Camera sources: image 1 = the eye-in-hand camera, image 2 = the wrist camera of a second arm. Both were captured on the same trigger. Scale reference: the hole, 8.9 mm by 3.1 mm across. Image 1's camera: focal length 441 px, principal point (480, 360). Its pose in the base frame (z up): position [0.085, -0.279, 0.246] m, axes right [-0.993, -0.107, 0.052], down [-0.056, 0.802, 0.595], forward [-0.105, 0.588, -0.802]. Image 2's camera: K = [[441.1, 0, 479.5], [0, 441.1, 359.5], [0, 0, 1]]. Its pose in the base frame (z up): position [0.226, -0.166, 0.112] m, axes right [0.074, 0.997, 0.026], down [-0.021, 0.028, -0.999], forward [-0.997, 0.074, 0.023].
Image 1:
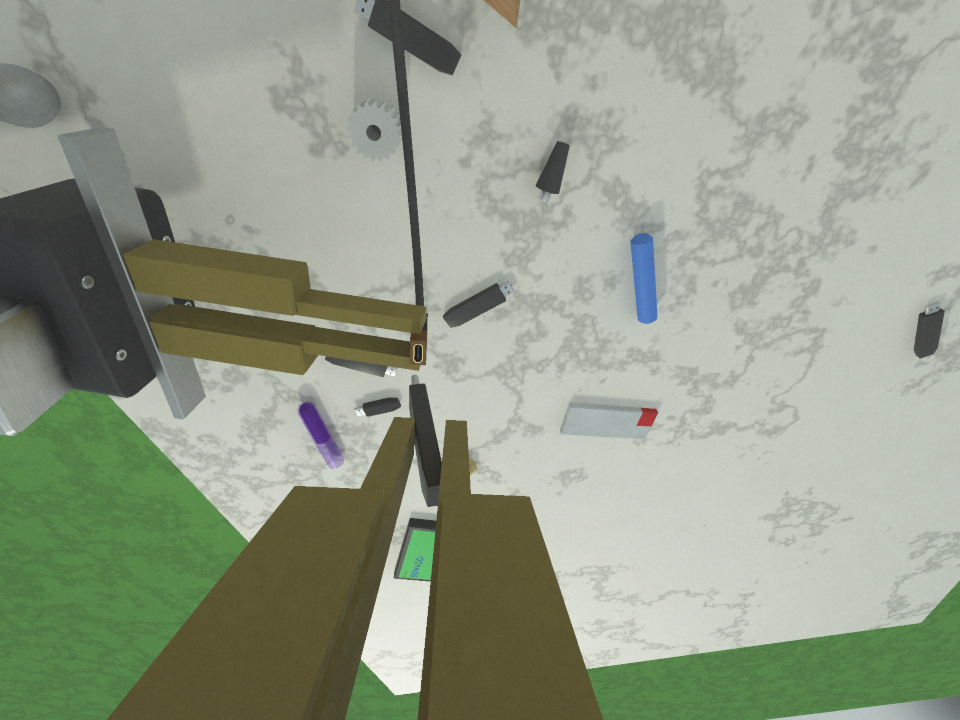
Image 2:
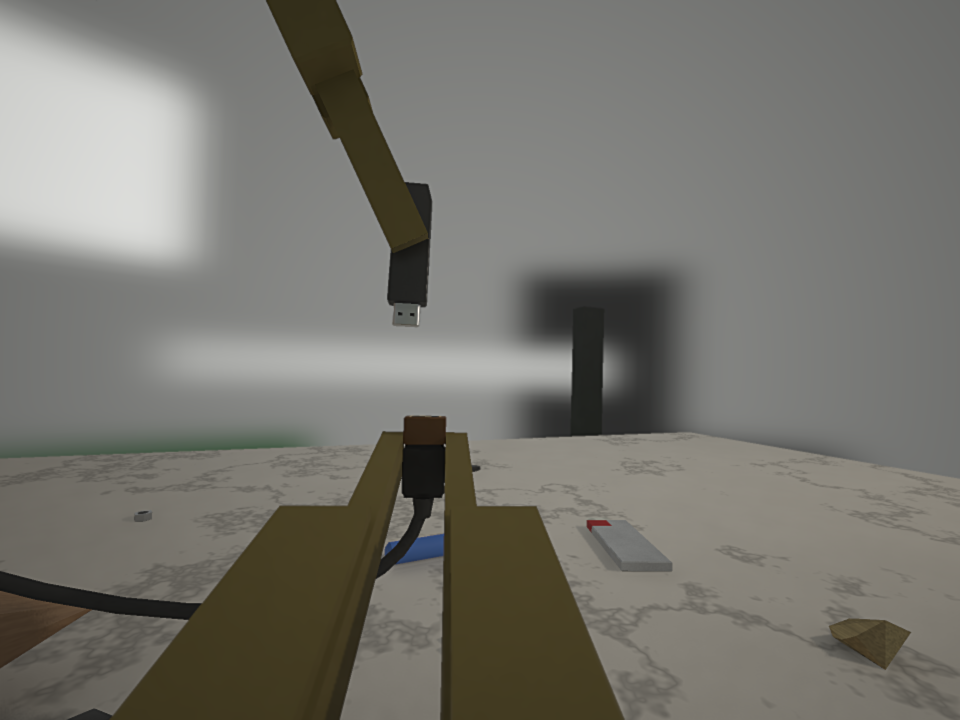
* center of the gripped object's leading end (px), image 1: (414, 383)
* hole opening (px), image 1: (418, 353)
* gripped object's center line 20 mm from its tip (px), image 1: (422, 423)
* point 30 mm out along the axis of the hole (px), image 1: (415, 402)
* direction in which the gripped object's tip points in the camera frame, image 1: [-0.23, -0.61, 0.76]
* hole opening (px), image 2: (425, 416)
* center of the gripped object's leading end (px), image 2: (405, 325)
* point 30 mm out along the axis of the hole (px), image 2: (428, 318)
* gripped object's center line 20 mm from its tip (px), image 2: (409, 264)
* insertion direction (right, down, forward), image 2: [-0.02, 1.00, -0.05]
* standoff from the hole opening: 27 mm
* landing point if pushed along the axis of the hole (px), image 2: (402, 416)
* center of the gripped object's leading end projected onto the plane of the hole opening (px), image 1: (417, 339)
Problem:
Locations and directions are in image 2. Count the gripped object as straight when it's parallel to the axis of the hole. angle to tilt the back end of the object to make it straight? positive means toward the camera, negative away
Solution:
+8.7°
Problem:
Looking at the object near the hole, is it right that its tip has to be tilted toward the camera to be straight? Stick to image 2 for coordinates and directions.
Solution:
No
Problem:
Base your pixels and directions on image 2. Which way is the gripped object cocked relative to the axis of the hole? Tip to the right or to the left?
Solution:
left
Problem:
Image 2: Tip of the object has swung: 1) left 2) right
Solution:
1
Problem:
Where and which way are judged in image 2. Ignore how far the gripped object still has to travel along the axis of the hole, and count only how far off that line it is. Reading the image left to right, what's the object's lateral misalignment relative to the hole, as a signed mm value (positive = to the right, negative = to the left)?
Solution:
-7 mm
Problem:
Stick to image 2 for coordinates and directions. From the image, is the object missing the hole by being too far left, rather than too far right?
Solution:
Yes
